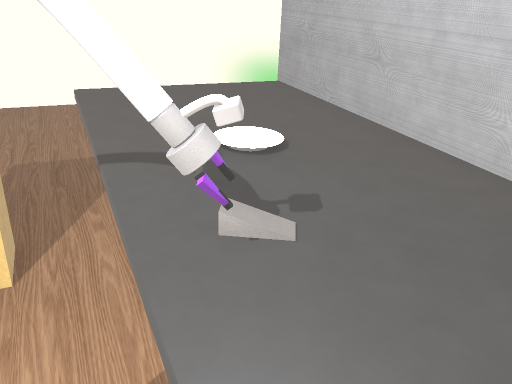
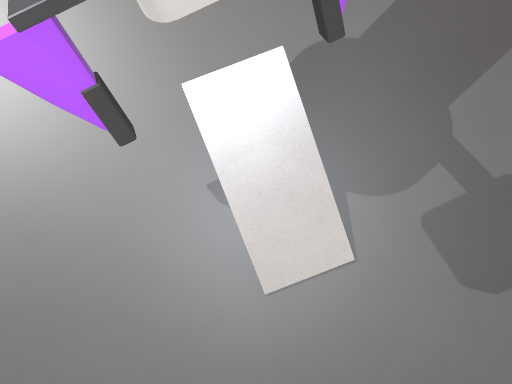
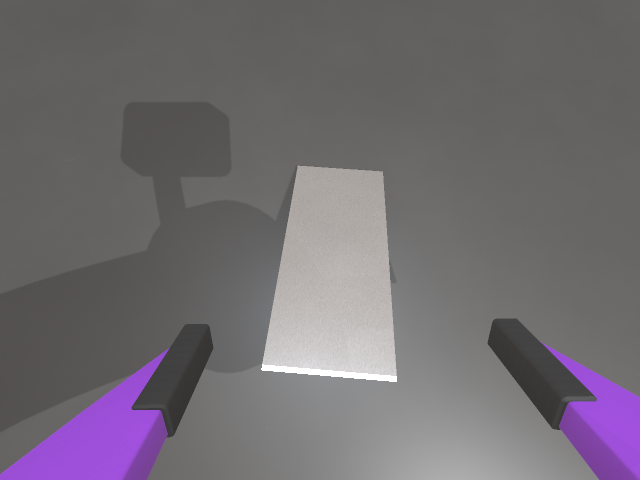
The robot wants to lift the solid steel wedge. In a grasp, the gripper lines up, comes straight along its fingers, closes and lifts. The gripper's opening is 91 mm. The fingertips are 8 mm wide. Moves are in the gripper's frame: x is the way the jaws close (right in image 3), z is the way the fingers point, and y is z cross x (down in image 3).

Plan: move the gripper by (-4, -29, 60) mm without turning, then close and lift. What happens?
The fingers miss it, and close on air.

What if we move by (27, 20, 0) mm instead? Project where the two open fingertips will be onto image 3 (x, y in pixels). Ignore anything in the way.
(297, 381) and (554, 376)

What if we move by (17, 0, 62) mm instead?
(282, 256) and (458, 253)

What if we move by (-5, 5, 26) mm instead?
(220, 306) and (440, 302)

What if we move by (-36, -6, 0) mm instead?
(95, 322) and (380, 317)
